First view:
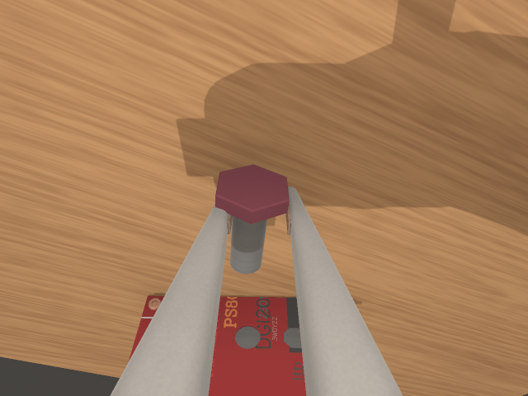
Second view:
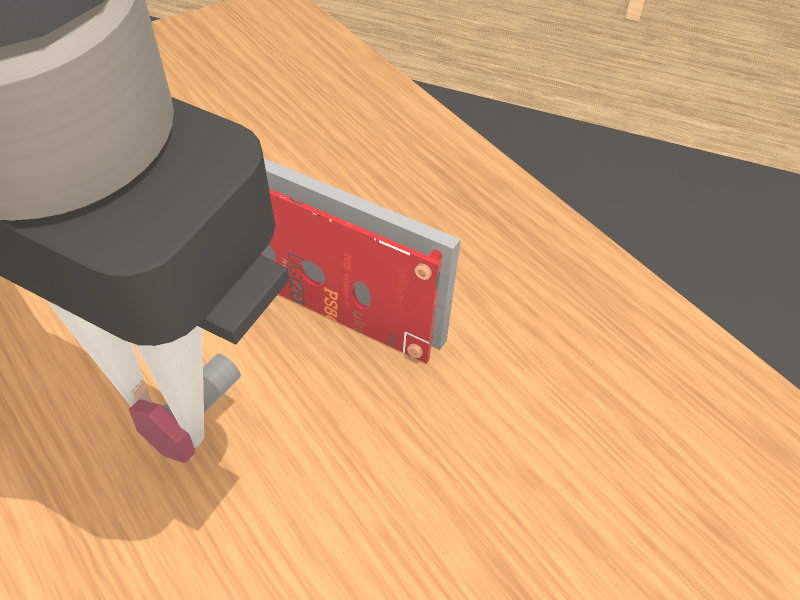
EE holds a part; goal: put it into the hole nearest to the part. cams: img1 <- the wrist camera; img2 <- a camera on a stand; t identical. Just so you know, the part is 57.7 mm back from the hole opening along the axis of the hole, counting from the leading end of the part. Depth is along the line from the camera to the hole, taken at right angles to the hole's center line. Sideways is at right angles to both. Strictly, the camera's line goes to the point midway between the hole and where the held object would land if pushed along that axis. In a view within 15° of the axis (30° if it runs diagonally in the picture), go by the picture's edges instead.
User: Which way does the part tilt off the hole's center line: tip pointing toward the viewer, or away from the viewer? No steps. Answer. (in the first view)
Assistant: Toward

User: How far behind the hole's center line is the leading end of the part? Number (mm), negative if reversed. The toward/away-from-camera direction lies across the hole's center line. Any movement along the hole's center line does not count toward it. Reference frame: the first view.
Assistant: 2.1

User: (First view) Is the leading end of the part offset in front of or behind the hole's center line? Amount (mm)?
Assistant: 2.1 mm behind

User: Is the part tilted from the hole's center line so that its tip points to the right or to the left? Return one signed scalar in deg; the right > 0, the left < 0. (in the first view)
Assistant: -5

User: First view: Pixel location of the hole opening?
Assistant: (247, 336)

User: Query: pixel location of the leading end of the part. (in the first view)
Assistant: (245, 261)

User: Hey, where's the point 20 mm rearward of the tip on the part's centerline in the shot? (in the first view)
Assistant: (249, 224)

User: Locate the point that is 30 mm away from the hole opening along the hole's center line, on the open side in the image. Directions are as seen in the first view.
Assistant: (246, 303)

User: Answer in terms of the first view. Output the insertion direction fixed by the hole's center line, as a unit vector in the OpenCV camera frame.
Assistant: [-0.01, 0.76, 0.65]

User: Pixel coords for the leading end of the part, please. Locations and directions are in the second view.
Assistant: (227, 366)

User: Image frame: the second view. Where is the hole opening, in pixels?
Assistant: (311, 273)

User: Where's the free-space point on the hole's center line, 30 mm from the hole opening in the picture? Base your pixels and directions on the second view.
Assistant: (269, 317)

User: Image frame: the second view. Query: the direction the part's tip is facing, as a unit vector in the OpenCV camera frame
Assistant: [0.56, -0.62, 0.54]

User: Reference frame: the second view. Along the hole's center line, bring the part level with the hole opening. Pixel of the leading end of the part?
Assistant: (312, 276)

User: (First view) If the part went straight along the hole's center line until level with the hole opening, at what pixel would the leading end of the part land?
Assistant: (247, 332)
